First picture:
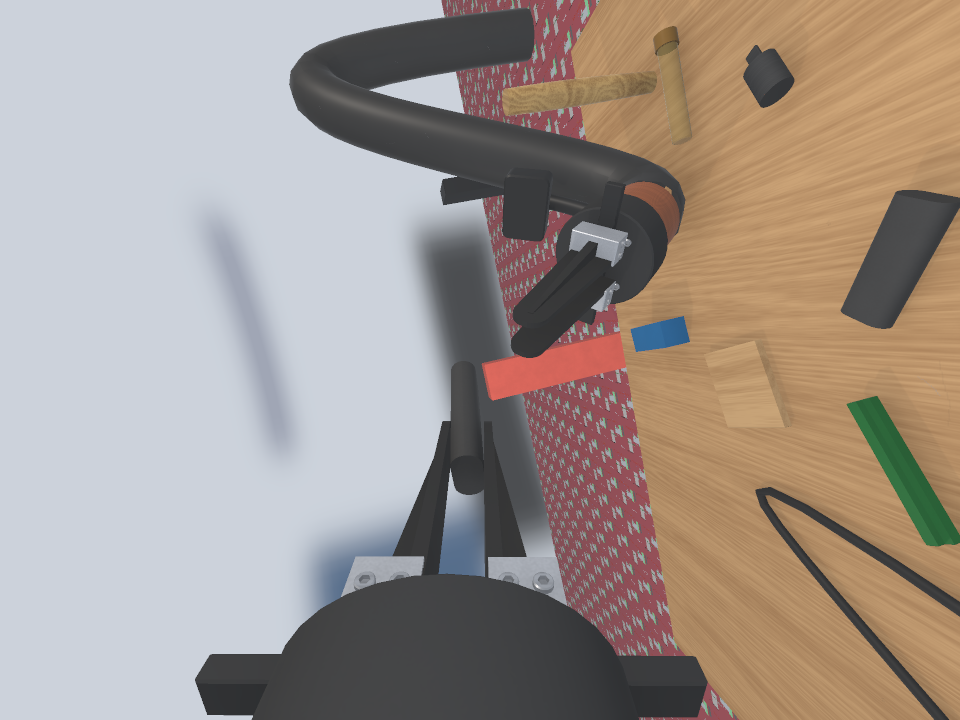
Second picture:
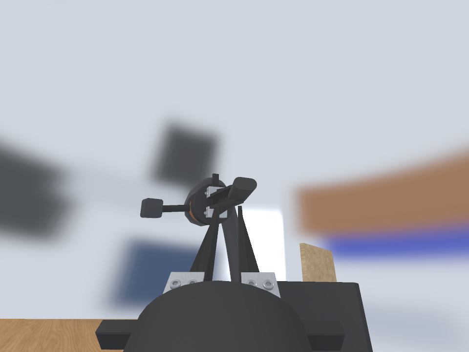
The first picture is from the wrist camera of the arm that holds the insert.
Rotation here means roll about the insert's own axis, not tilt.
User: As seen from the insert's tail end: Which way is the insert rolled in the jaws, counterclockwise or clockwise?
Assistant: counterclockwise
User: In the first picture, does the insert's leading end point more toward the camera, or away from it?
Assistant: away
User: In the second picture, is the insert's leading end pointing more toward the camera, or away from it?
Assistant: toward
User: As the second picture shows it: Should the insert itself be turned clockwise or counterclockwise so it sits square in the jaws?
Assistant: counterclockwise
